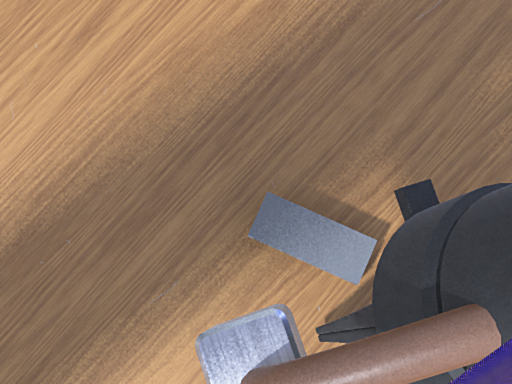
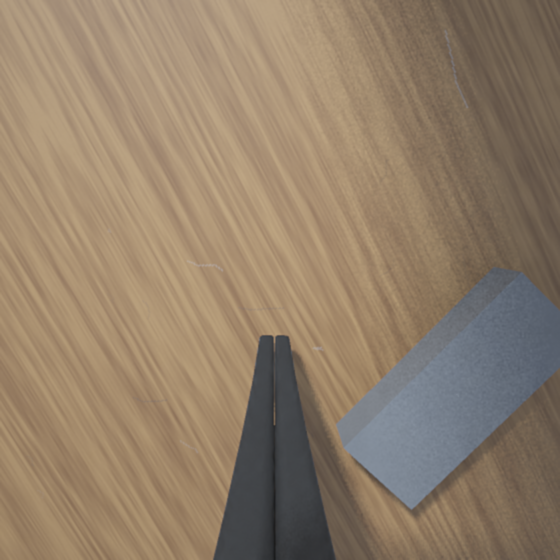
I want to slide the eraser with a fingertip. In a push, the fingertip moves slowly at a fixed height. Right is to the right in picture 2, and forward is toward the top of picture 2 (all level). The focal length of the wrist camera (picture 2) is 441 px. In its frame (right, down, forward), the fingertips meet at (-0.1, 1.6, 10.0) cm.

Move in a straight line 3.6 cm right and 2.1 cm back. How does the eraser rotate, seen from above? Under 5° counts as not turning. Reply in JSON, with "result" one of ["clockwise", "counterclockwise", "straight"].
{"result": "counterclockwise"}
